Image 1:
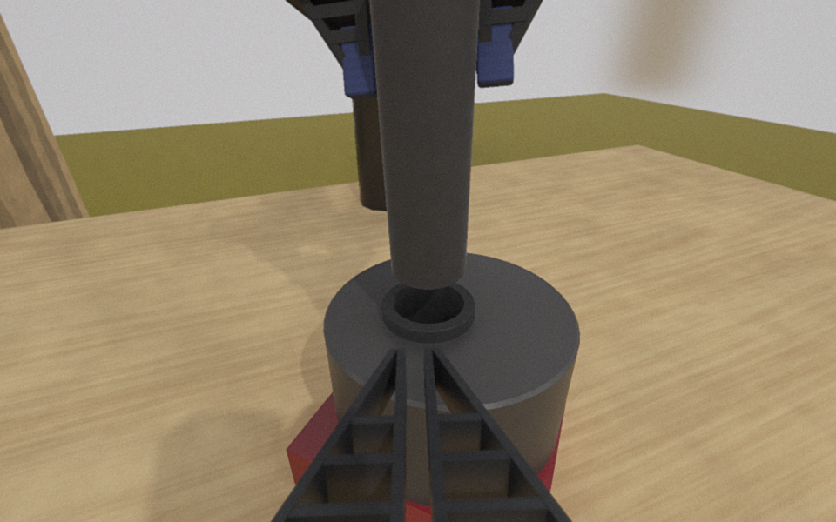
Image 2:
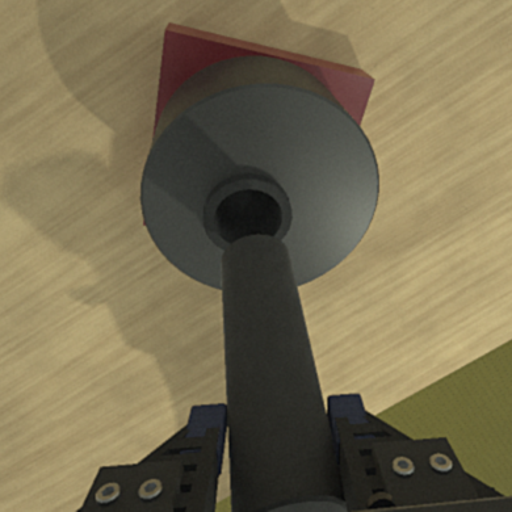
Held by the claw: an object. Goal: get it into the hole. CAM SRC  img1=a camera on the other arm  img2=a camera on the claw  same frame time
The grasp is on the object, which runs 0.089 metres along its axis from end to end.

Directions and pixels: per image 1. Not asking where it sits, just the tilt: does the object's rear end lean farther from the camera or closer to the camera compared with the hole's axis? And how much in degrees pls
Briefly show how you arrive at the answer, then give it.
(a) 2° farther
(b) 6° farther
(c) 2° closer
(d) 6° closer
Leading end at [428, 265]
50 mm back along its center line: [426, 130]
If it were straight, that would be at [429, 125]
The difference has a component of 4.0 px closer to the camera
At about 0.71 px/mm, that's 4.0 / 0.71 = 5.6 mm
Its rear end leans asin(5.6 / 50) = 6° that way, so its leading end points farther from the camera
=> d

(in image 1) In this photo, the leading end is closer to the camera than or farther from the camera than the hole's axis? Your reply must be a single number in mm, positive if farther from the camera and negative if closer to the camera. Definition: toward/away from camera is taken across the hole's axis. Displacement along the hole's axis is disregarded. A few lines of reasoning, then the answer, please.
Image 1: leading end at [428, 265], hole at [428, 301]
Image 2: leading end at [256, 261], hole at [248, 219]
Let g be the gap along the axis, d the offset away from image 1's camera, and s the offset to the right in image 1
s ≈ 0.0 mm
In image 1 it looks 13.1 mm out along the axis: 0.82 g + 0.58 d = 13.1
In image 2 it looks 16.8 mm out along the axis: 0.52 g - 0.85 d - 0.07 s = 16.8
Solving: g = 20.9 mm, d = -7.0 mm
=> -7.0

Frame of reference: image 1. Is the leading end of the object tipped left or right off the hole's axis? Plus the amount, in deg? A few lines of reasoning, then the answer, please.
Leading end at [428, 265]
50 mm back along its center line: [426, 130]
If it were straight, that would be at [429, 125]
The difference has a component of 2.6 px left
At about 3.31 px/mm, that's 2.6 / 3.31 = 0.8 mm
Its rear end leans asin(0.8 / 50) = 1° that way, so its leading end points right
=> 1° right
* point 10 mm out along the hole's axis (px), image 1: [428, 280]
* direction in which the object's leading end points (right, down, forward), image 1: [0.03, 0.81, 0.59]
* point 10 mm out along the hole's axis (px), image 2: [250, 232]
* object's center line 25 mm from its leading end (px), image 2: [262, 311]
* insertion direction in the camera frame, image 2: [-0.19, -0.48, 0.86]
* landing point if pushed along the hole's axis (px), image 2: [251, 232]
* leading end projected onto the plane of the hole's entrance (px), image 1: [428, 311]

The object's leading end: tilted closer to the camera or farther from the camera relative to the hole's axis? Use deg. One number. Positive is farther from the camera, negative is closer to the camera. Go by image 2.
-6

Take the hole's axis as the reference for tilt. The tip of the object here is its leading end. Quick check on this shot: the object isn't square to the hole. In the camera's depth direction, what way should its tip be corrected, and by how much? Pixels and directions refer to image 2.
Away from the camera, 6°
